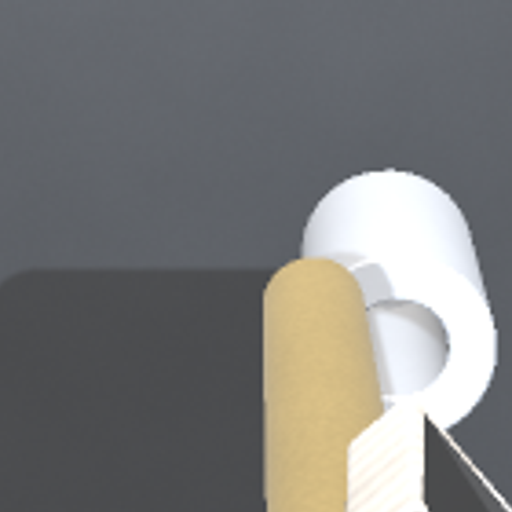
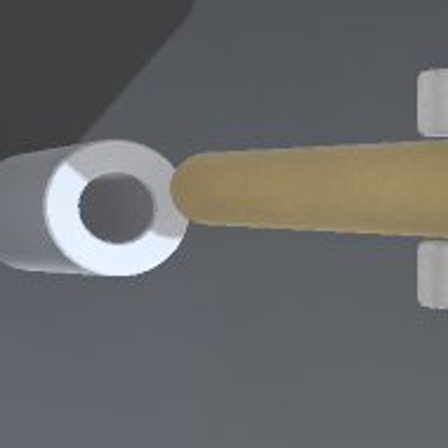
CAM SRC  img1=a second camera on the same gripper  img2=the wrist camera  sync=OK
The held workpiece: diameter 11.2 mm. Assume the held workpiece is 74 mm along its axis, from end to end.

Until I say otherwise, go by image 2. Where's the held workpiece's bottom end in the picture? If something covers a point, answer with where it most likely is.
x=208, y=188
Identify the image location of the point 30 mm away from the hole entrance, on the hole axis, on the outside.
x=245, y=200
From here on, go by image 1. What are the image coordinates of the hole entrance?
x=398, y=349
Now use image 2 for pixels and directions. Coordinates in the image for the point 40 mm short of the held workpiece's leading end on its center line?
x=430, y=188
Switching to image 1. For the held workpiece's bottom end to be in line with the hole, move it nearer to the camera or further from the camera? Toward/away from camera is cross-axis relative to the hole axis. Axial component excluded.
further
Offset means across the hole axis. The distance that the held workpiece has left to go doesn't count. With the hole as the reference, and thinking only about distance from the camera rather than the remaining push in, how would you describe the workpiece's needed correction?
Further from the camera
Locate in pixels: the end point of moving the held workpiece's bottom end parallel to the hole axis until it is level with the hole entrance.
x=313, y=291
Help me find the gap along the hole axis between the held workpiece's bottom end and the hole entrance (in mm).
4.0 mm
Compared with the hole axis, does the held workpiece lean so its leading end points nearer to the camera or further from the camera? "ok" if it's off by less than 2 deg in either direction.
ok
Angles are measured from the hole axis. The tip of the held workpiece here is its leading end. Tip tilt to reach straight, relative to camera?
2° toward the camera.
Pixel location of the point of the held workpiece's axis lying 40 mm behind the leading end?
x=332, y=493
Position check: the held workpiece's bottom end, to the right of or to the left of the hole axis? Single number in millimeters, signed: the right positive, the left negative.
-9.1
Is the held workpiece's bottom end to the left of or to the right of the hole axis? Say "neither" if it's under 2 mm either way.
left
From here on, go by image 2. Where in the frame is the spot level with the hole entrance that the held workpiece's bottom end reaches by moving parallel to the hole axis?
x=192, y=189
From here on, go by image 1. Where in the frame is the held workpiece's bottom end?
x=313, y=307
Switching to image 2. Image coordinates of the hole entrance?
x=117, y=207
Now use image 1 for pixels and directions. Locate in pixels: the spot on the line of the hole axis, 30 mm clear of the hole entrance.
x=415, y=493
